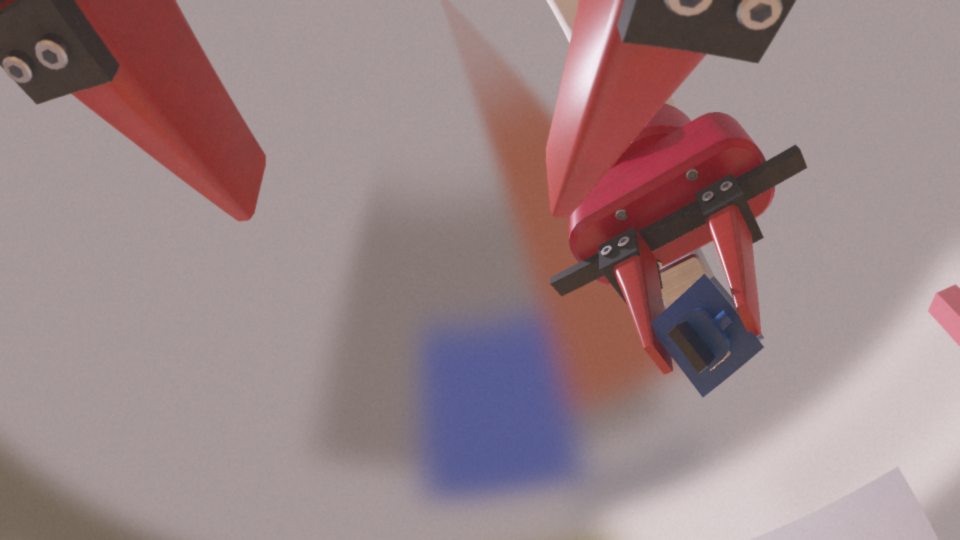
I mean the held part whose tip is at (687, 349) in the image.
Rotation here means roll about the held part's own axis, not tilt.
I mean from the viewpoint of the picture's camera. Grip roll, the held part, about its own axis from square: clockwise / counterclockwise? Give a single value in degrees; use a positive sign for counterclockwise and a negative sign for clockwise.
+17
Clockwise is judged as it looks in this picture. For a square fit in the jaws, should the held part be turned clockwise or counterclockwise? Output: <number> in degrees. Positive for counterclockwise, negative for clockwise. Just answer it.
-17
